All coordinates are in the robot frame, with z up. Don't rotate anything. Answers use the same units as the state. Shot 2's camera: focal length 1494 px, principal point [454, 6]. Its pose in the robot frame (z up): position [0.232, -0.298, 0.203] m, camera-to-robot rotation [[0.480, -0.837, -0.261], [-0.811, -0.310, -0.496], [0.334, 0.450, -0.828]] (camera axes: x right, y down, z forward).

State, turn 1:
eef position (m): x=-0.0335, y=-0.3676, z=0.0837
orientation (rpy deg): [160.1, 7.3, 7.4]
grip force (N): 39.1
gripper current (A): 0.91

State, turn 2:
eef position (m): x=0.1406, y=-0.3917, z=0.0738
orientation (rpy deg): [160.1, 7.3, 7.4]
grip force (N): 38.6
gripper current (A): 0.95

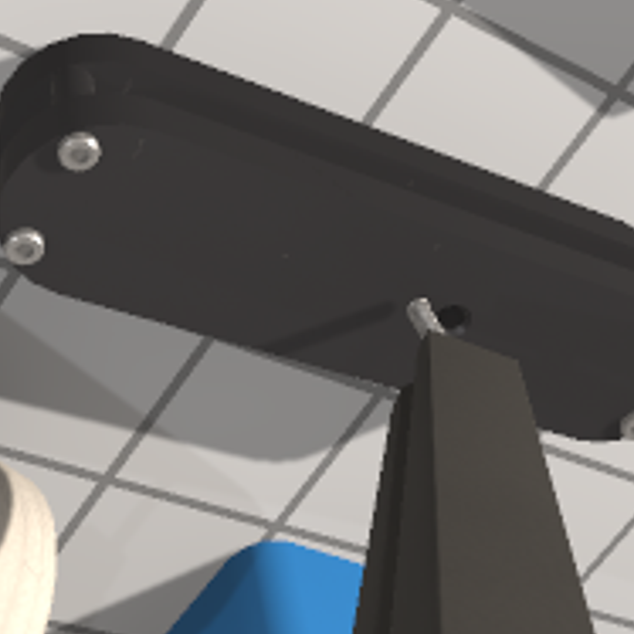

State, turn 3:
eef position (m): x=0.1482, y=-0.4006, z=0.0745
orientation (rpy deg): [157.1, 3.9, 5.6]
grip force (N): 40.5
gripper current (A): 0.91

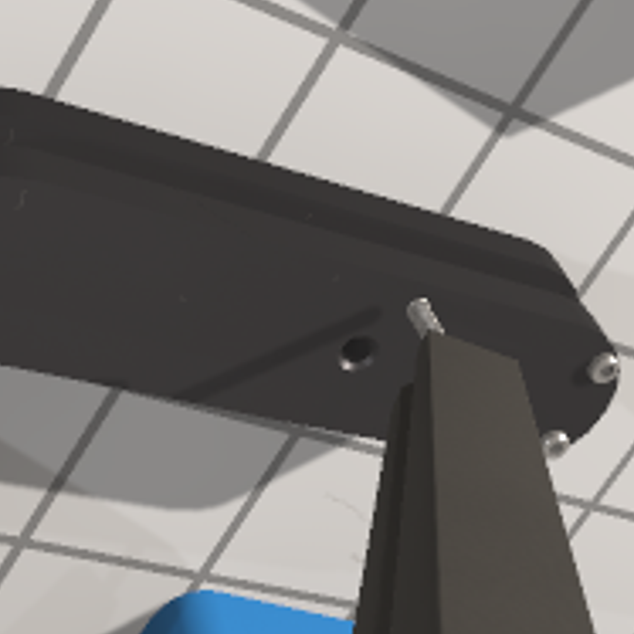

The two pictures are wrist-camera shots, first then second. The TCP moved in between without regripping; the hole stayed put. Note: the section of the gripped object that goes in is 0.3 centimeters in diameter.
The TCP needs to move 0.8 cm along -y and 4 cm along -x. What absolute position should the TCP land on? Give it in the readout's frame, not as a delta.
x=0.1082, y=-0.4086, z=0.0745
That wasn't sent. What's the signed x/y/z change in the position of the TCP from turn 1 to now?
x=0.1817, y=-0.0330, z=-0.0092
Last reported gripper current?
0.91 A
